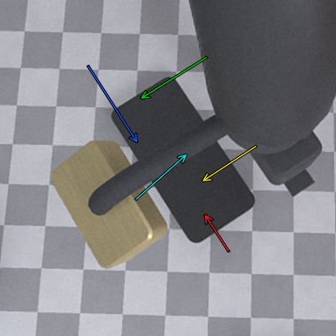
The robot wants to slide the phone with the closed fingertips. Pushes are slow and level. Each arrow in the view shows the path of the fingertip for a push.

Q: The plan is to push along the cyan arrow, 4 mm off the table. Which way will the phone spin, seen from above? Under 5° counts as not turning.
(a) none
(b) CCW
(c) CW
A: a
